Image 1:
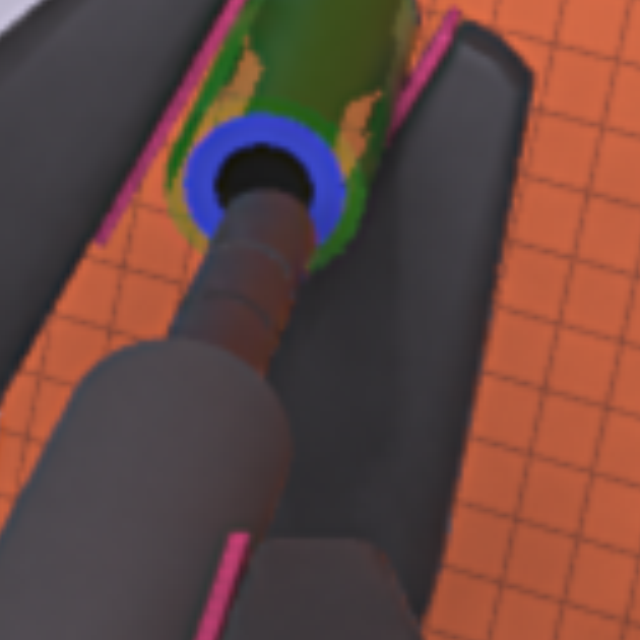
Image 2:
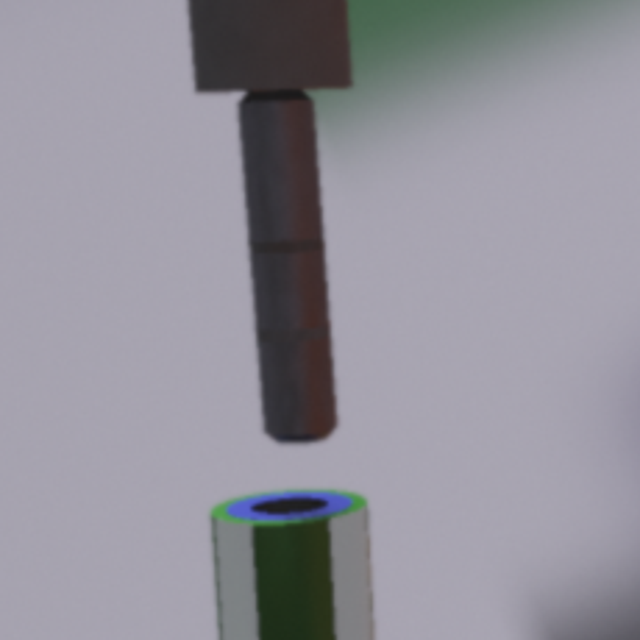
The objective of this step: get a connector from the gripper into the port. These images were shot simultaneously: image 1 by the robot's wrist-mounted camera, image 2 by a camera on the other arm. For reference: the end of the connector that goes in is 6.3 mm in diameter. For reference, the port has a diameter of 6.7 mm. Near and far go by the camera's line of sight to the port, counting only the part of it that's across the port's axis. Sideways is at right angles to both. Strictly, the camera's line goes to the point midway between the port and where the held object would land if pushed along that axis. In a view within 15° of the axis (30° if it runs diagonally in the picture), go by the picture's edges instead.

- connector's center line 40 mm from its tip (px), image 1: [138, 527]
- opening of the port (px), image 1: [264, 188]
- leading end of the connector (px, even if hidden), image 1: [270, 228]
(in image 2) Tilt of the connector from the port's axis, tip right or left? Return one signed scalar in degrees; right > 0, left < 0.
1
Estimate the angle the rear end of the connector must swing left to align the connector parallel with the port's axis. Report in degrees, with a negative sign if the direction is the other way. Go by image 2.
-1
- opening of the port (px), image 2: [289, 506]
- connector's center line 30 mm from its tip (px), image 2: [275, 90]
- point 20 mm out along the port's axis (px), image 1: [211, 319]
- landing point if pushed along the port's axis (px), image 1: [284, 193]
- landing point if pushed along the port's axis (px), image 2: [305, 504]
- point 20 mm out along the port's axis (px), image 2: [276, 278]
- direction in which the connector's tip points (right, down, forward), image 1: [0.00, -0.33, 0.94]
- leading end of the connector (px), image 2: [301, 439]
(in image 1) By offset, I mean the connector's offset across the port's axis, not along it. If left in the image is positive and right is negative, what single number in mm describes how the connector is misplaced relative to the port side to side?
-1.3 mm
